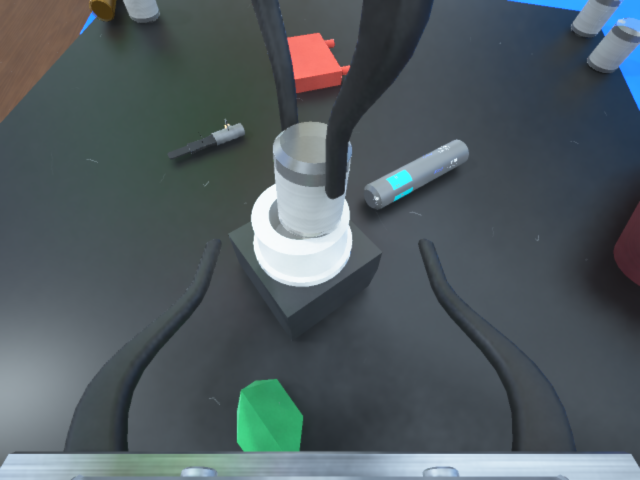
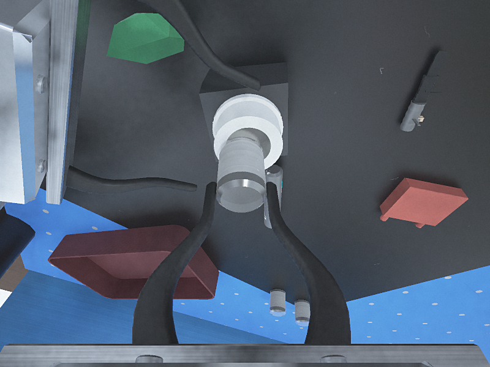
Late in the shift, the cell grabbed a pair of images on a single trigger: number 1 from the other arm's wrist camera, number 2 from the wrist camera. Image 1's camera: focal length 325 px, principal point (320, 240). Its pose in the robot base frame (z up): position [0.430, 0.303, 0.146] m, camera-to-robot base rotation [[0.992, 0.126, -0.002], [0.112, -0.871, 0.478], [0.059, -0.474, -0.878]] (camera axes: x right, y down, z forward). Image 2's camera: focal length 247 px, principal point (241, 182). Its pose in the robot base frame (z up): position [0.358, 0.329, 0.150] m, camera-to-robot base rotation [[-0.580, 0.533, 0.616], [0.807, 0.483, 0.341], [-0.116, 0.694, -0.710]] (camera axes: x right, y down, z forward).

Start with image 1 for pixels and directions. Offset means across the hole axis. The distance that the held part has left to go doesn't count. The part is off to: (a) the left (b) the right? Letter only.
b
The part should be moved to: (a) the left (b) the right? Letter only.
a
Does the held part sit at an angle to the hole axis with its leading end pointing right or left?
left
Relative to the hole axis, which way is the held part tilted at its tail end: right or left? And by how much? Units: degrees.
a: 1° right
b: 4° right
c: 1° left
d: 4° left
b
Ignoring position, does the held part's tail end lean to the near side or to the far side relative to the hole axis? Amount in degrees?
far side, 2°
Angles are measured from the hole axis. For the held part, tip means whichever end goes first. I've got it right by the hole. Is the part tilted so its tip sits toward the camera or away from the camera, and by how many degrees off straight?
Tip toward the camera, 2°
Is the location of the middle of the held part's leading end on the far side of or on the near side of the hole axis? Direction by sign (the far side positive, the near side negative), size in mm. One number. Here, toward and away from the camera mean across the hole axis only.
-2.4
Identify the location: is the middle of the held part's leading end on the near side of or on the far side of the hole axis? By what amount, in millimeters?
near side, 2.4 mm
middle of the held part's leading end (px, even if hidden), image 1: (310, 216)
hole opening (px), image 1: (300, 213)
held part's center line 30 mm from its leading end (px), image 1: (312, 144)
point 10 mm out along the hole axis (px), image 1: (298, 193)
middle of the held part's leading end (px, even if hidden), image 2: (241, 151)
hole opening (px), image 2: (248, 147)
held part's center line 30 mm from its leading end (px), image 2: (241, 198)
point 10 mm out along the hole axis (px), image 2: (248, 159)
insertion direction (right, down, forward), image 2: [0.00, -0.69, 0.73]
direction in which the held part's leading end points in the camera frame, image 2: [0.00, -0.74, 0.68]
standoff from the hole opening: 0.8 mm
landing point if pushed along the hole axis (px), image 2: (241, 150)
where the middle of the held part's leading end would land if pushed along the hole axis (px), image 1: (310, 217)
